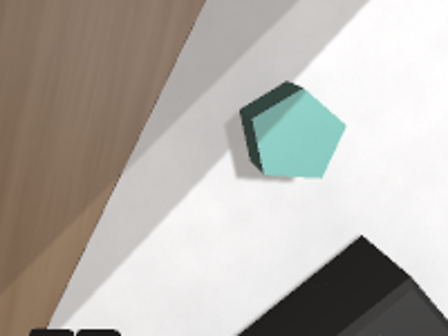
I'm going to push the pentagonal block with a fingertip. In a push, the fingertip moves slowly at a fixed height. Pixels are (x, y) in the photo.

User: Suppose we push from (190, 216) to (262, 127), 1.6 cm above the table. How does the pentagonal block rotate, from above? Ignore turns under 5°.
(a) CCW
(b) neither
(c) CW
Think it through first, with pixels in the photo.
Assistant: In the photo, it goes mostly up.
The center of mass is at (289, 131).
The push's line passes left of the center of mass.
Pushing up, left of the center of mass, turns it clockwise.
Answer: c
